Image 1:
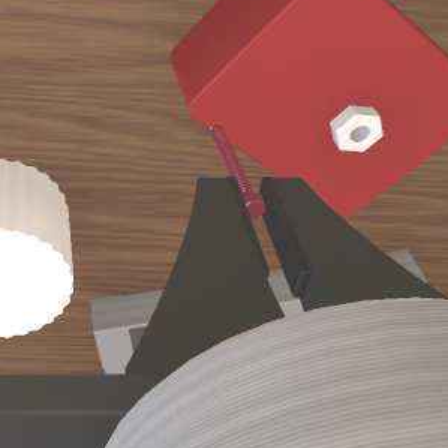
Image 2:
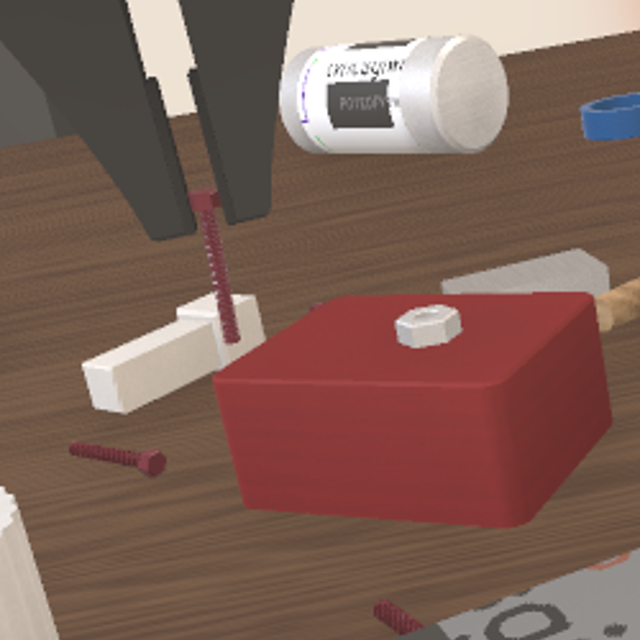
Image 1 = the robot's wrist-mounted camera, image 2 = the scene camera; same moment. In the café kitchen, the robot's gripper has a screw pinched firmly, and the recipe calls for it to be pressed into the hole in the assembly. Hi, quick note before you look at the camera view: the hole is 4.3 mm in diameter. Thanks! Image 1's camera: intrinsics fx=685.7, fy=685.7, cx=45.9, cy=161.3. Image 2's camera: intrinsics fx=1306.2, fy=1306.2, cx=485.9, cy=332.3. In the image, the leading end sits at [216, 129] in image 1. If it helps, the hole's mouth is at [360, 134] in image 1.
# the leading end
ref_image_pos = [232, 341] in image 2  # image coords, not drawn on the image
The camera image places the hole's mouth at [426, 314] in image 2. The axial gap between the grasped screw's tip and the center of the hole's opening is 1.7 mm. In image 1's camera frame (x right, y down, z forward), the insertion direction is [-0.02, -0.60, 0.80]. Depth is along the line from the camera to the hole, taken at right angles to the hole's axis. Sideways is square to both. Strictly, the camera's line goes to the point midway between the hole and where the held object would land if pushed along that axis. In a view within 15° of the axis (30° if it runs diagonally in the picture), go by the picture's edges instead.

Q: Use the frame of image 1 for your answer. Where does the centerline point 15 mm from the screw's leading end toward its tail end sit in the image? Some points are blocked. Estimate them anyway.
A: [236, 173]

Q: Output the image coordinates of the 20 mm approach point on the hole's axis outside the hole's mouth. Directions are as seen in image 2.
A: [404, 201]

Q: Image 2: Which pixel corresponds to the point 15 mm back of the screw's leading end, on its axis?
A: [216, 257]

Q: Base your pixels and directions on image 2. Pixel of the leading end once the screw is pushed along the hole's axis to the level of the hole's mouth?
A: [234, 350]

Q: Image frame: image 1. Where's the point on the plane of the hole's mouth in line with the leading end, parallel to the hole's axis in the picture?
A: [214, 125]

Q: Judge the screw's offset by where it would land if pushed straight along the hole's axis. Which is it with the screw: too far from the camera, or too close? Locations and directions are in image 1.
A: Too close to the camera, 20.9 mm.

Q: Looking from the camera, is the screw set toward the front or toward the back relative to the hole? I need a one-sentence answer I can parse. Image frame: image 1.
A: It is set toward the front.

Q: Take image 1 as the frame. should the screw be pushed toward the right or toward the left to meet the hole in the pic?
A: toward the right

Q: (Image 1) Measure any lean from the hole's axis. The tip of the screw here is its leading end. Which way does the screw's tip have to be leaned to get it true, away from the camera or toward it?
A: Away

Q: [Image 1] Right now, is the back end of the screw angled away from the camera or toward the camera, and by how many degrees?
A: Away from the camera, 3 degrees
